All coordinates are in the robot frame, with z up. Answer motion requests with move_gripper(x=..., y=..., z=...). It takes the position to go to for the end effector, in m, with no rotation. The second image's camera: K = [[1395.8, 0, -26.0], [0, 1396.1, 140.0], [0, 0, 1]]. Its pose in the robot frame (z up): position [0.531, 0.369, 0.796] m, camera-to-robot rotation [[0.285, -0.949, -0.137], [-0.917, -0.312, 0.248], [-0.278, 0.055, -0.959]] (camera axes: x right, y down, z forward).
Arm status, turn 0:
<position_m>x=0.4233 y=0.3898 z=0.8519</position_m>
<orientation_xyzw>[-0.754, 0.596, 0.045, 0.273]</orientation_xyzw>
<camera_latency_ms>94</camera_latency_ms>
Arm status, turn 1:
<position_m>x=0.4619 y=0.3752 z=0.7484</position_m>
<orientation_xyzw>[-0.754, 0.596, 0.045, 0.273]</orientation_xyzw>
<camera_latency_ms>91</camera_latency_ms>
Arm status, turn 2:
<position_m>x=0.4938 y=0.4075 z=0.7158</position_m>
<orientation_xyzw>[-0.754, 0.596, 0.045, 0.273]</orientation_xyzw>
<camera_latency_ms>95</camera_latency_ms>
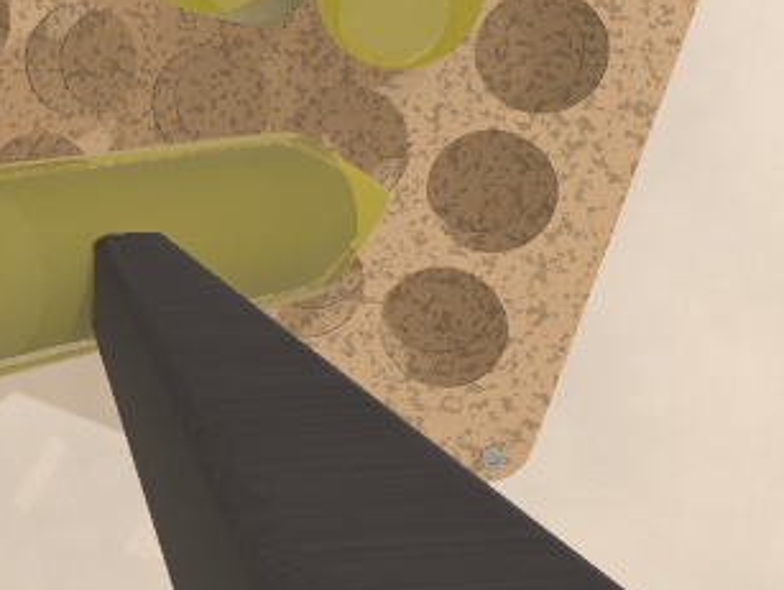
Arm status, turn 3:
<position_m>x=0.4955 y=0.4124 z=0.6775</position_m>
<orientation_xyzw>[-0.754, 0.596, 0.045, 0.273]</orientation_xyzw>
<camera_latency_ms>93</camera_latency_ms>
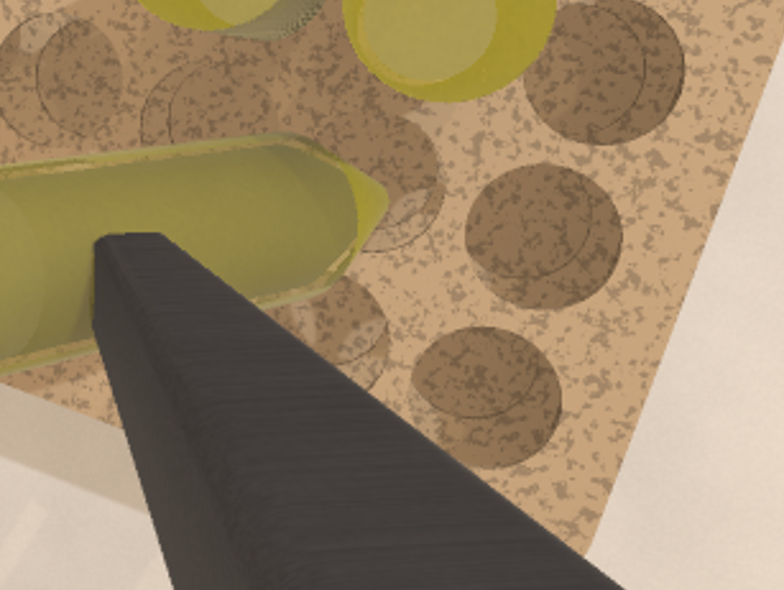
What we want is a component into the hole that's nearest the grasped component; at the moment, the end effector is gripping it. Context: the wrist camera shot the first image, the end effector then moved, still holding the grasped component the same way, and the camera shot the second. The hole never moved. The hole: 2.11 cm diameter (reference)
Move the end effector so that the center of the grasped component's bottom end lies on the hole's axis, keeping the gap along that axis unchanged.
move_gripper(x=0.4954, y=0.4126, z=0.6775)
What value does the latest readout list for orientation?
[-0.754, 0.596, 0.045, 0.273]
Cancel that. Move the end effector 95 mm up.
move_gripper(x=0.4955, y=0.4124, z=0.7725)
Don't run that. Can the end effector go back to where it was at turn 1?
move_gripper(x=0.4619, y=0.3752, z=0.7484)
